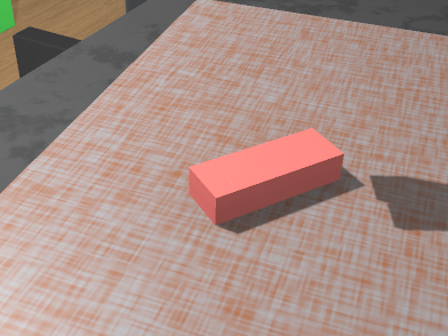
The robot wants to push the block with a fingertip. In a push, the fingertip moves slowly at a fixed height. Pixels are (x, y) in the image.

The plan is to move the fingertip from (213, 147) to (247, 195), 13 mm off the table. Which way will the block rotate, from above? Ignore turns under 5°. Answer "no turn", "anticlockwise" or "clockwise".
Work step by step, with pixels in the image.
In the image, it goes mostly down.
The center of mass is at (266, 173).
The push's line passes left of the center of mass.
Pushing down, left of the center of mass, turns it counterclockwise.
Answer: anticlockwise
